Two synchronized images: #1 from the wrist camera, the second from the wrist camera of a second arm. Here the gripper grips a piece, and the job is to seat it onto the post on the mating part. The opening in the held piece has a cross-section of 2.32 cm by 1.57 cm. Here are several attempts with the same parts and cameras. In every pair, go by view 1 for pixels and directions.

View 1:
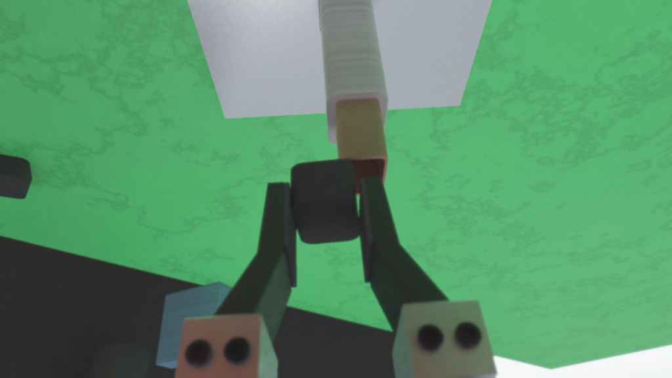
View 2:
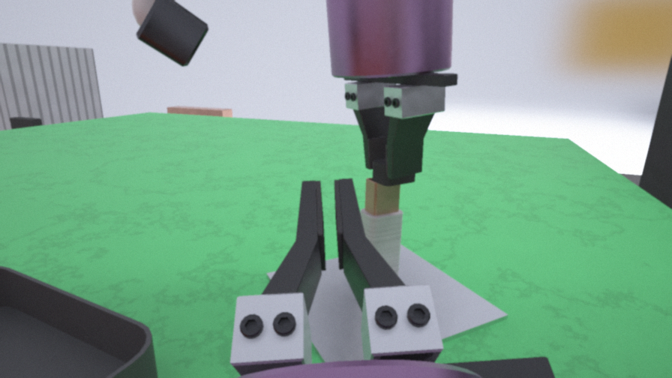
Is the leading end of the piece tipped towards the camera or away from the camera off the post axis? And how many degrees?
0°

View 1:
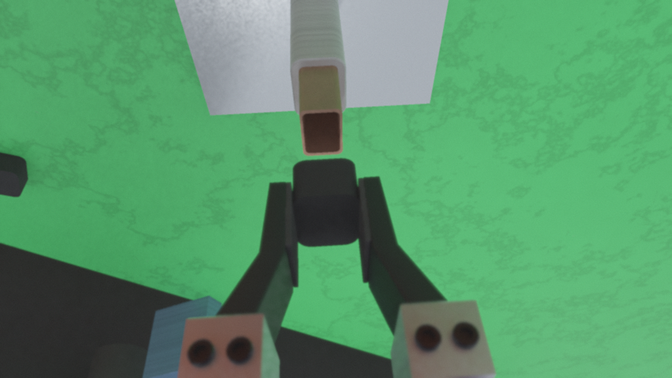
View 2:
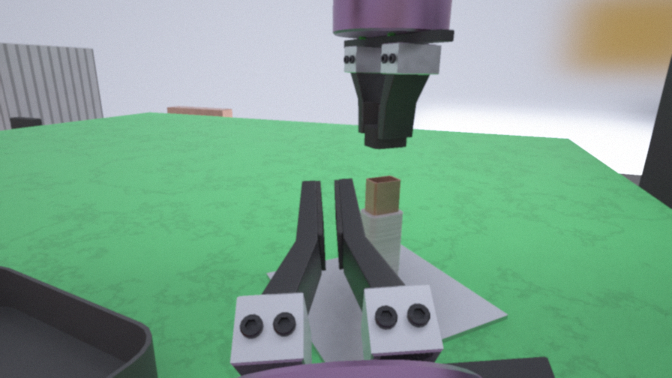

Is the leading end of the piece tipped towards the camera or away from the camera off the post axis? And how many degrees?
0°

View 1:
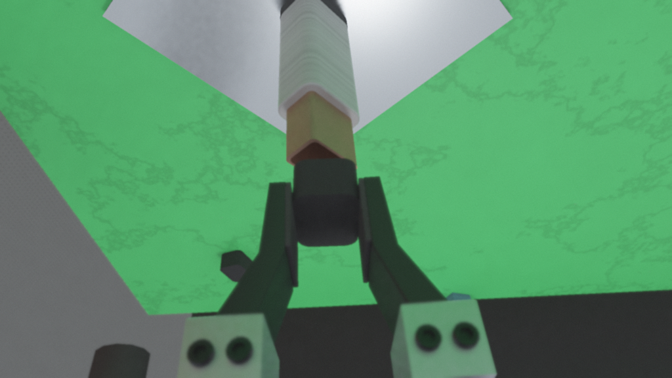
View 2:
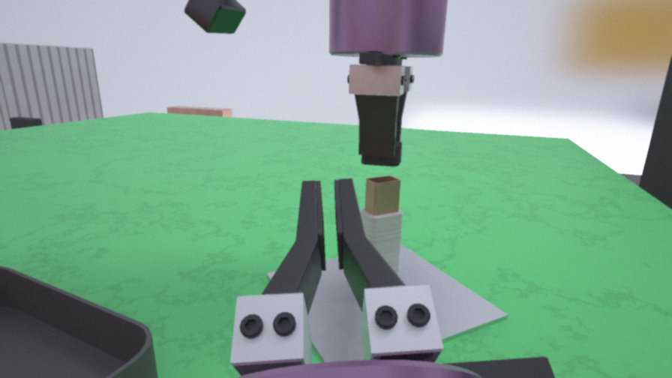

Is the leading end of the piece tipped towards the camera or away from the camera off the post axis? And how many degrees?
Away, 1°

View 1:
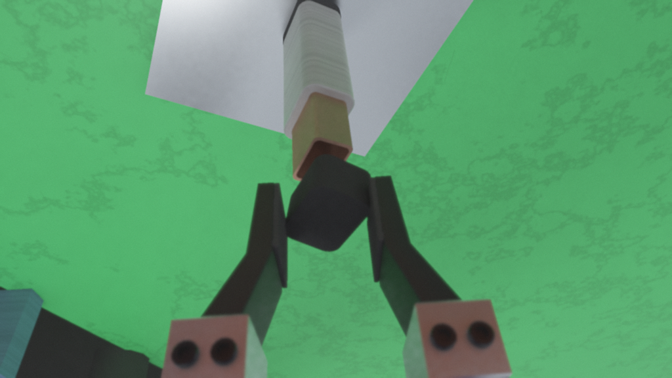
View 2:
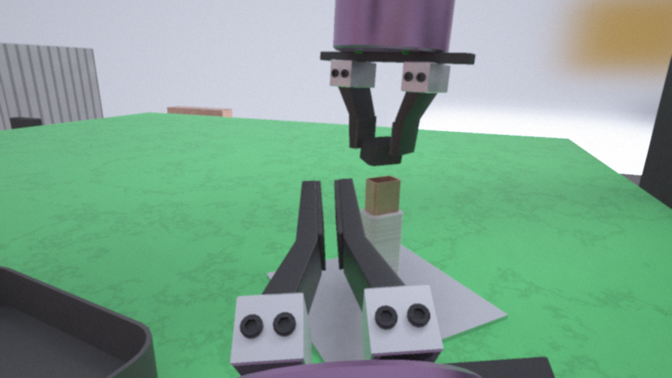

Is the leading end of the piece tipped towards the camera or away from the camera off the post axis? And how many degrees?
Away, 5°

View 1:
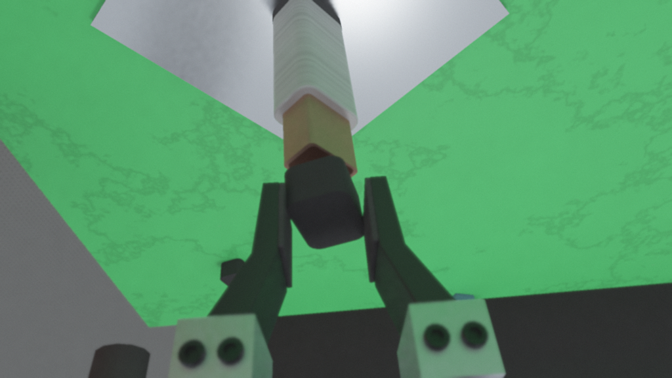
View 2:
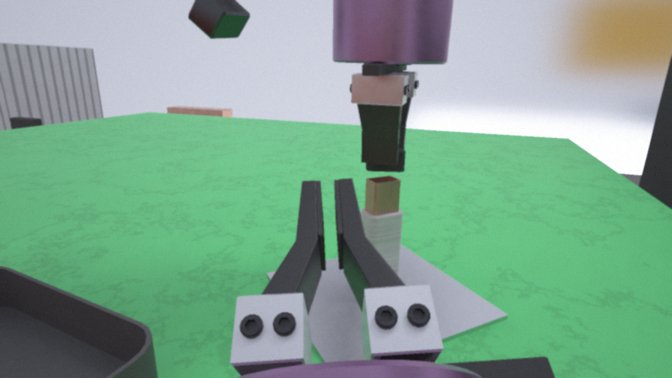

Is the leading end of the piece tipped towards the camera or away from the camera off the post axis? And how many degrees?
0°
